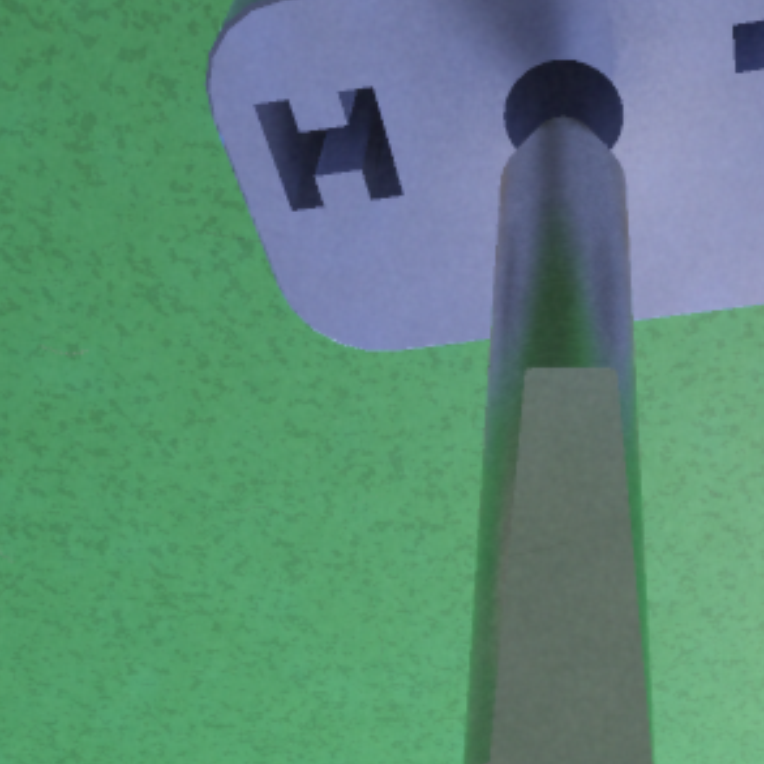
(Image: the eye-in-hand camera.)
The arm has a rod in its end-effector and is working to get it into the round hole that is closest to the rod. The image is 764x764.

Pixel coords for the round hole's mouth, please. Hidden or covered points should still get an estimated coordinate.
(563, 117)

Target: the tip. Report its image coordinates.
(563, 145)

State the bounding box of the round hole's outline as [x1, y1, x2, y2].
[503, 59, 623, 171]

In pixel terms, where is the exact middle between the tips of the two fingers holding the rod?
(571, 465)

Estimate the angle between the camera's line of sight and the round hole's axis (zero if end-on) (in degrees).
28°

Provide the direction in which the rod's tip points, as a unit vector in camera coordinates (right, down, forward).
[0.00, -0.76, 0.65]

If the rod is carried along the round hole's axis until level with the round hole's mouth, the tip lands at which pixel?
(563, 116)

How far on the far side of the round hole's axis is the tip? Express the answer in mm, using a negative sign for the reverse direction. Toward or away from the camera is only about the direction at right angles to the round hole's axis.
-0.1

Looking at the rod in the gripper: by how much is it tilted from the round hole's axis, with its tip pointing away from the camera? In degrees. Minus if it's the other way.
-4

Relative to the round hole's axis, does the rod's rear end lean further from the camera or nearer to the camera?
Further

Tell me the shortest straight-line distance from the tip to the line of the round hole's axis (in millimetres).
0.1 mm

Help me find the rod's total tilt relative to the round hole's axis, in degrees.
4°
